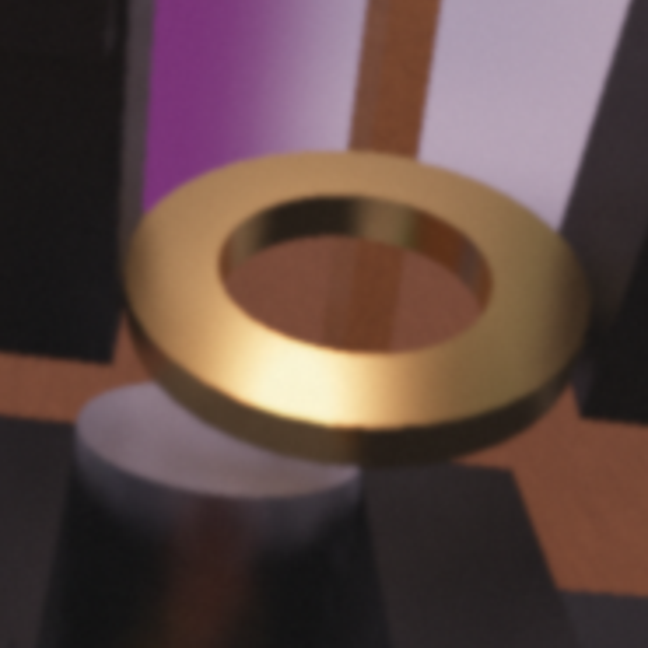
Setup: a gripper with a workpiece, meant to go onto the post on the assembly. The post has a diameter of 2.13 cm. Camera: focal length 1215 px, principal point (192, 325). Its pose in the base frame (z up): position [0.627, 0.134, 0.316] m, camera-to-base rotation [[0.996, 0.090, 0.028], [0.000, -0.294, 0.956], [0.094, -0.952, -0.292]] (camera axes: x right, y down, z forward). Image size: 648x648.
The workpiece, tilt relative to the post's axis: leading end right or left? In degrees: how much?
2.8 degrees right
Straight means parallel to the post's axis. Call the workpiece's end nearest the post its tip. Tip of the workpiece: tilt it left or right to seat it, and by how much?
Left by 2.8°
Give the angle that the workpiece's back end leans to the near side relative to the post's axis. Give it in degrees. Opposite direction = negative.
22.0
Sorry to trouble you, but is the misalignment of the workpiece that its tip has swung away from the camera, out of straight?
Yes
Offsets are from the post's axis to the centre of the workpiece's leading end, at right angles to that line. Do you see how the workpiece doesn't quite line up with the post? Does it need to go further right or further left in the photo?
It needs to go further left.
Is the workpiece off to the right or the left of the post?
It's off to the right.
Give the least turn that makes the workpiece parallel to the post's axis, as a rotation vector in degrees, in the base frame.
[-21, 6, 0]
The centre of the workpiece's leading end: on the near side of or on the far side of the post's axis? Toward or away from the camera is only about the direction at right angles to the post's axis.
far side
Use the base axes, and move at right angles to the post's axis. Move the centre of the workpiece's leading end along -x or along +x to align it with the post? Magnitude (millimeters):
10 mm -x
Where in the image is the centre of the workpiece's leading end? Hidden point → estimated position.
(348, 312)
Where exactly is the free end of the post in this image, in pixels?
(221, 433)
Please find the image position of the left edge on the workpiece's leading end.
(130, 289)
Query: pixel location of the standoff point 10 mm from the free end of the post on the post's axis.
(238, 303)
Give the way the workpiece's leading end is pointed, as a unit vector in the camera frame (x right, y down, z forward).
[-0.01, 0.78, 0.62]
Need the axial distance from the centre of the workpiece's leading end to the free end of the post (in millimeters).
7
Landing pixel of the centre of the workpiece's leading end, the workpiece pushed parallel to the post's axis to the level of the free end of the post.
(336, 391)
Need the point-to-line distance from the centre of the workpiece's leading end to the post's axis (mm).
16
